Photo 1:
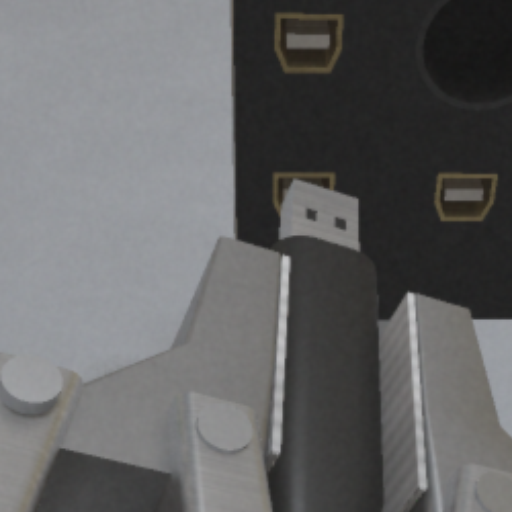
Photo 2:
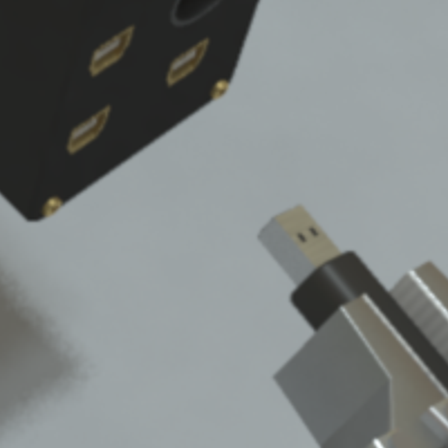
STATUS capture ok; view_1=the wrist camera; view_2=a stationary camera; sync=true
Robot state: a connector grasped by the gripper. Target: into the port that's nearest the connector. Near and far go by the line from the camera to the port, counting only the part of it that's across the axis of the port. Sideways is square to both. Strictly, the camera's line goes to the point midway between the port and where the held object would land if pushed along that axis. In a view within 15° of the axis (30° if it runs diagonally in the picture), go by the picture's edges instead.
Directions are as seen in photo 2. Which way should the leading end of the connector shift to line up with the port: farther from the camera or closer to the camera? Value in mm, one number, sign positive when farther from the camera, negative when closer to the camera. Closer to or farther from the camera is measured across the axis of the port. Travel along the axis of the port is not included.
0.2
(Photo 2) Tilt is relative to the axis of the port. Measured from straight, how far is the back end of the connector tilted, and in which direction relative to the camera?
4°, away from the camera
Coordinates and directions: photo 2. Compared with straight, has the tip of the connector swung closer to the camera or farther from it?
closer
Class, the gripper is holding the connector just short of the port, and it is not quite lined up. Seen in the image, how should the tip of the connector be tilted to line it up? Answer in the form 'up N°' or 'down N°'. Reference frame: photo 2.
down 7°
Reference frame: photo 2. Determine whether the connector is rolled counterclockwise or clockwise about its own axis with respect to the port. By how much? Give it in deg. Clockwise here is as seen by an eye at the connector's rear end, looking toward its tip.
Clockwise, 19°
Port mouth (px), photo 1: (308, 43)
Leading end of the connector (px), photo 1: (315, 209)
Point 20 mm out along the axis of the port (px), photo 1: (315, 107)
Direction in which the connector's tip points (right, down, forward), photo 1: [0.00, -0.72, 0.69]
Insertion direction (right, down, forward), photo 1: [-0.07, -0.63, 0.77]
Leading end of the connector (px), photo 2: (276, 221)
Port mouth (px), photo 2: (110, 52)
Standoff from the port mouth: 44.4 mm
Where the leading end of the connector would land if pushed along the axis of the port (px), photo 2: (104, 58)
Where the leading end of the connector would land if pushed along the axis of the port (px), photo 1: (299, 47)
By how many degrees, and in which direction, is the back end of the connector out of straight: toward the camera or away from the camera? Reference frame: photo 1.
7°, away from the camera
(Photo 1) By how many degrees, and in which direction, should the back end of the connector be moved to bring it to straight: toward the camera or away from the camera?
7°, toward the camera
